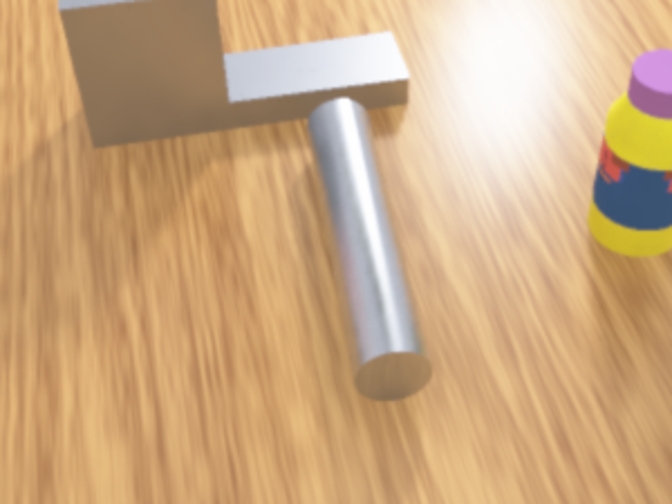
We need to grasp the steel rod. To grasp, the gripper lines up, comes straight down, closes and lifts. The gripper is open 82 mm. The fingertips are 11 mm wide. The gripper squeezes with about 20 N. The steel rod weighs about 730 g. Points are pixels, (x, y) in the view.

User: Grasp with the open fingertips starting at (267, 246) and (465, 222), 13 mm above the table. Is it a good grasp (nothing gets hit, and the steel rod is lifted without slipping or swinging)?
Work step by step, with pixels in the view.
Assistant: Way in: clear.
The fingers overlap it by 16 mm from their tips.
Width at the pads: 27 mm
Once gripped, the pads press on it head-on.
Weight: about 730 g
Center of mass: (362, 236), 2 mm horizontally from the middle of where it's gripped
The pads can hold that.
Answer: Yes
